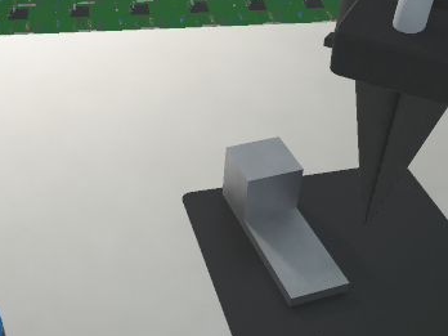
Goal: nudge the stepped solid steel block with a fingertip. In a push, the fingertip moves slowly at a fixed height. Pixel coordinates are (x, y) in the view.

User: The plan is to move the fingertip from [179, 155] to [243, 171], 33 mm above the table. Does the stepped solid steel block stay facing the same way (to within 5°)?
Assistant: No.
